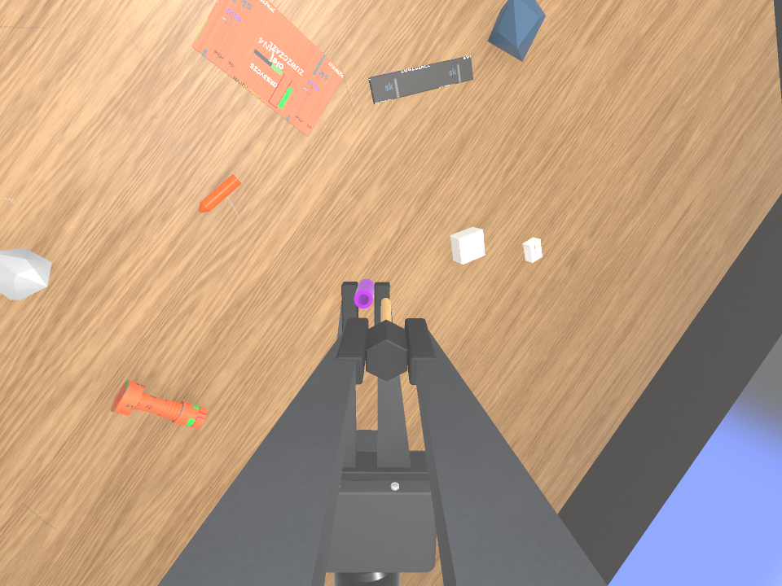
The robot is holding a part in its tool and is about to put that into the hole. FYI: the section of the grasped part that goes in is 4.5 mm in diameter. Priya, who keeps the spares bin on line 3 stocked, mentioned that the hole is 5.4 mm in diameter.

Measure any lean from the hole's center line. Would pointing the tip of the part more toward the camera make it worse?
Yes
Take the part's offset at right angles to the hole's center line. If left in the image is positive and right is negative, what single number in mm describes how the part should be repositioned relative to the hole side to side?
+10.6 mm
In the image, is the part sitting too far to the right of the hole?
Yes
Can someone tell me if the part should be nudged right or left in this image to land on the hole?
It should be nudged left.
